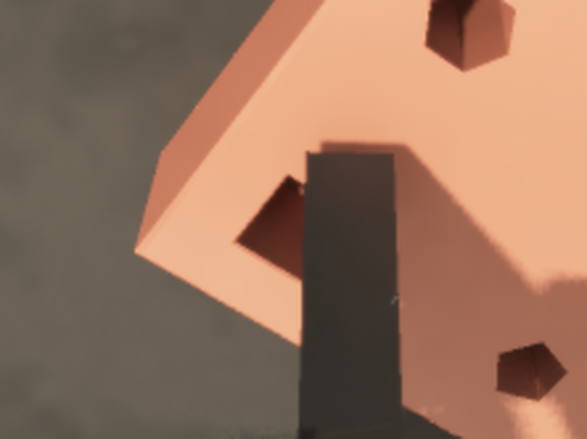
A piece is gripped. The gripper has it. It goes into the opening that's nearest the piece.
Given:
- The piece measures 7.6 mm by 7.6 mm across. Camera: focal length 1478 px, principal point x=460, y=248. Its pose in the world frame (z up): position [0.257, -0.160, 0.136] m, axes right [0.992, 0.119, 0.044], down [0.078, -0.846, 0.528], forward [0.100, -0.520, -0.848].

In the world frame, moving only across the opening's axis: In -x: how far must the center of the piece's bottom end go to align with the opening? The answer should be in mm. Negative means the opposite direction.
3.9
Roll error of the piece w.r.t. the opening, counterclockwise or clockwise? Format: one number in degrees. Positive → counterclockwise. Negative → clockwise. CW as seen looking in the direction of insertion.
33
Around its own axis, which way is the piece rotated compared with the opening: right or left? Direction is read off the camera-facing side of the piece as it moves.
left
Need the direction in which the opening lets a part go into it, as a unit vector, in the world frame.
[0.00, 0.00, -1.00]
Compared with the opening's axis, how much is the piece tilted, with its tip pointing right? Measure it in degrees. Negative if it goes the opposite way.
-2
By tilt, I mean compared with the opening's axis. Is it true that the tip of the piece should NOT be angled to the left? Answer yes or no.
yes
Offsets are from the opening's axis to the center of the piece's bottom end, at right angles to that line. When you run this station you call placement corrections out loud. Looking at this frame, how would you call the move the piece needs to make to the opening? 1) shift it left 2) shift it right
1
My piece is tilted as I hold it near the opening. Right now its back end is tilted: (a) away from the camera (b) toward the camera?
a
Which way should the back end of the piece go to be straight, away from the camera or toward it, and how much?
Toward the camera, 15 degrees.
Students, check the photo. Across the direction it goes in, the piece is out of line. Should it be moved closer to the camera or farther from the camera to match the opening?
Farther
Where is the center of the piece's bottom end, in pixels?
x=348, y=184
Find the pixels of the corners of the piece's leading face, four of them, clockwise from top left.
x=305, y=151, x=394, y=153, x=389, y=215, x=304, y=213
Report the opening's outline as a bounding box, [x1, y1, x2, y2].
[234, 176, 367, 289]
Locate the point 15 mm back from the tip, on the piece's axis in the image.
x=348, y=313
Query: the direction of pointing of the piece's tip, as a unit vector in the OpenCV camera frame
[-0.05, -0.73, 0.68]
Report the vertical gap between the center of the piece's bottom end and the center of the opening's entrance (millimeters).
2.2
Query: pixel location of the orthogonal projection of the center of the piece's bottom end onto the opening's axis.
x=299, y=246
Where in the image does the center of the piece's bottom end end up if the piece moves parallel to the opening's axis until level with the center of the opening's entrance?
x=348, y=172
